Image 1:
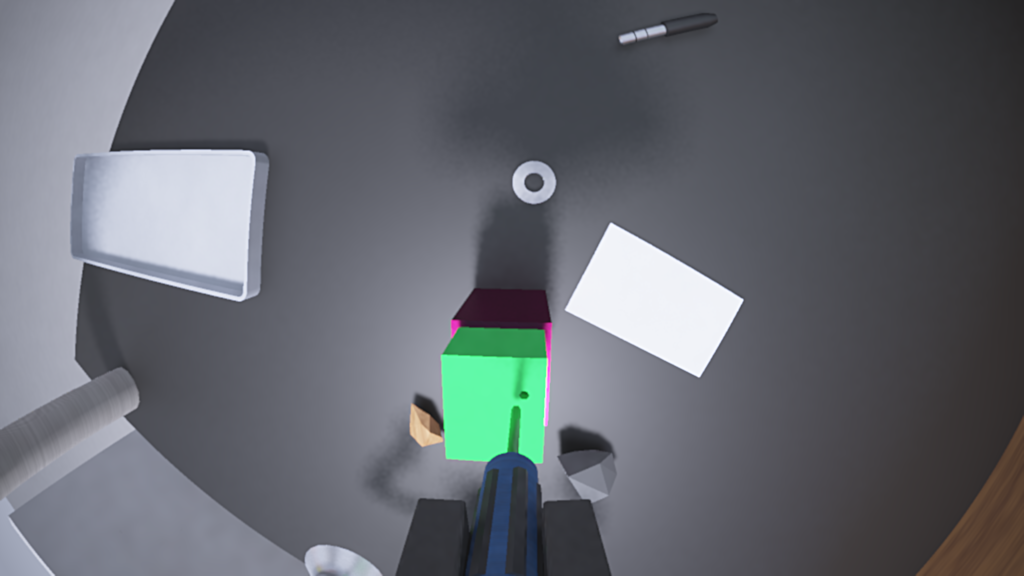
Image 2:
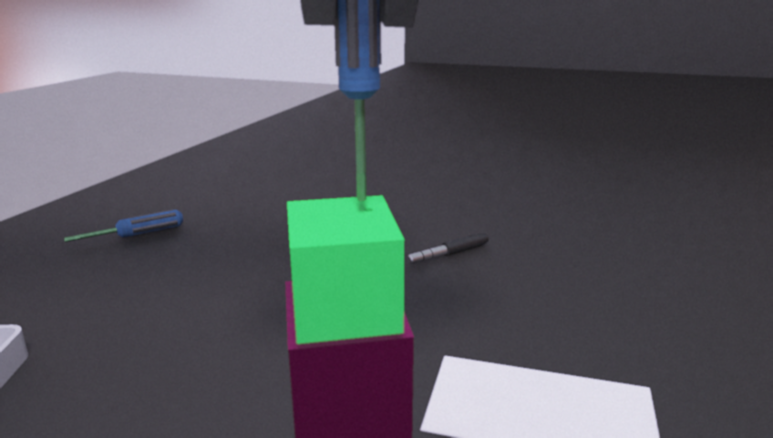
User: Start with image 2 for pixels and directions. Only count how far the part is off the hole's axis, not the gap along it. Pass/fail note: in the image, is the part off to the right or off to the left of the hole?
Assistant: Off to the left
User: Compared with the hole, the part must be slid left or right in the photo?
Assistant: Right
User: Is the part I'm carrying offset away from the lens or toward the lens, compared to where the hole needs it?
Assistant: It's offset toward the lens.
